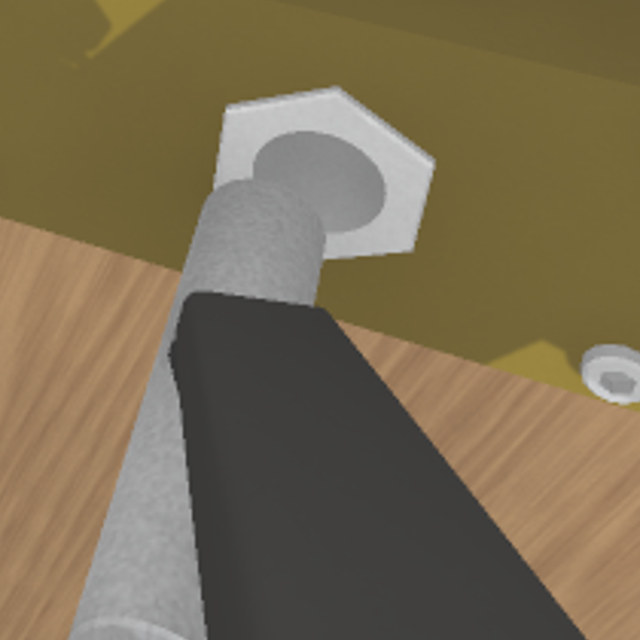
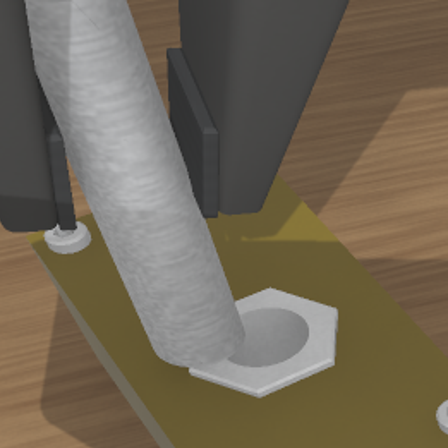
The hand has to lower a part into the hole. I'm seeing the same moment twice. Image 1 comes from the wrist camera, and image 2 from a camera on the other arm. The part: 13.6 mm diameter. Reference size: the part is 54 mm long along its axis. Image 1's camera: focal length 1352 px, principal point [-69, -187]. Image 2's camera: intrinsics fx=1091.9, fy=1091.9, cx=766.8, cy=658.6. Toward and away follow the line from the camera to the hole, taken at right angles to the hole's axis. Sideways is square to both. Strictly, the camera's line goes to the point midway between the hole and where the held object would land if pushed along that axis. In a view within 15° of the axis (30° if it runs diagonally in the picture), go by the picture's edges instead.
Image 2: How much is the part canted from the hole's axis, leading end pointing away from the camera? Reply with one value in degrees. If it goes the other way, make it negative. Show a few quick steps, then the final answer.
Leading end at [199, 338]
30 mm back along its center line: [127, 159]
If it were straight, that would be at [114, 162]
The difference has a component of 0.6 px away from the camera
At about 4.32 px/mm, that's 0.6 / 4.32 = 0.1 mm
Its rear end leans asin(0.1 / 30) = 0° that way
Answer: 0

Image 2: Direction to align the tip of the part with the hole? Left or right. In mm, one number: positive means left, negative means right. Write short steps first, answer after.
Leading end at [199, 338], hole at [263, 336]
Gap along the axis ≈ 0.5 mm
Pushed straight in, it lands at [200, 340]
Its miss has a component of 59.7 px left
Scale that way ≈ 6.67 px/mm
Offset = 59.7 / 6.67 = 9.0 mm
Answer: -9.0

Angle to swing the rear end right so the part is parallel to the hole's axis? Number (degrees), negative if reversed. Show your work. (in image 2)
Leading end at [199, 338]
30 mm back along its center line: [127, 159]
If it were straight, that would be at [114, 162]
The difference has a component of 13.2 px right
At about 7.97 px/mm, that's 13.2 / 7.97 = 1.7 mm
Its rear end leans asin(1.7 / 30) = 3° that way, so its leading end points left
Answer: -3
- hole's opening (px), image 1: [318, 182]
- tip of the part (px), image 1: [262, 228]
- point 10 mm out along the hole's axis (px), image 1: [303, 249]
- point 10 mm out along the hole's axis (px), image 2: [241, 284]
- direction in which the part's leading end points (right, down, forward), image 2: [-0.10, 0.57, 0.82]
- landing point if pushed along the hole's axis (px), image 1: [263, 225]
